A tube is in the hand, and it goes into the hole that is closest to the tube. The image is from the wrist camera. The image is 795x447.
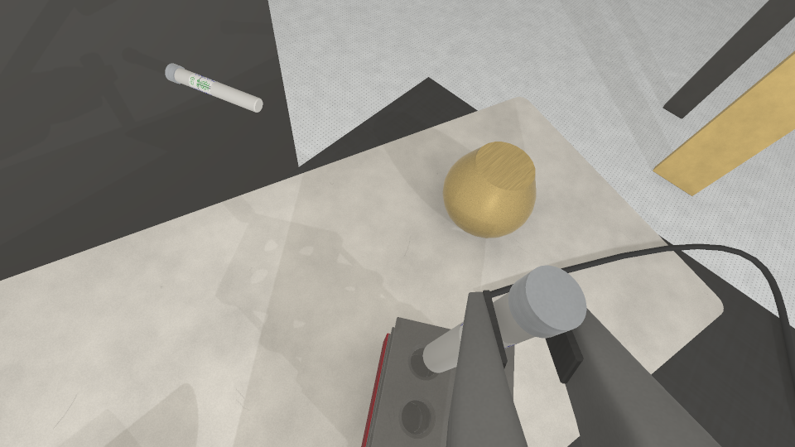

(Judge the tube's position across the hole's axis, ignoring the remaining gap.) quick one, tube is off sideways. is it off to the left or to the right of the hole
to the right
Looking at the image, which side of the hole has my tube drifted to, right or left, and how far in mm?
Right, 2 mm
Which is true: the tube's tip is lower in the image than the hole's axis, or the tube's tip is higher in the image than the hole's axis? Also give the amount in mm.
0 mm
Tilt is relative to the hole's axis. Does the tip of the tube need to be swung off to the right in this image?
Yes.
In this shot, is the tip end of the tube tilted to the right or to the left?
It's tilted to the left.
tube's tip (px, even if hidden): (436, 357)
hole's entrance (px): (425, 361)
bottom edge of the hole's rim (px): (425, 376)
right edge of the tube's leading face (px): (448, 357)
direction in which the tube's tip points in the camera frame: [-0.22, 0.49, 0.85]
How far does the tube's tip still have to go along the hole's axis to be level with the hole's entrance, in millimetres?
Unclear when looking along the axis: probably 11 to 32 mm. A look from the side would settle it.
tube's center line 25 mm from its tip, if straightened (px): (449, 347)
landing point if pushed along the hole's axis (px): (430, 361)
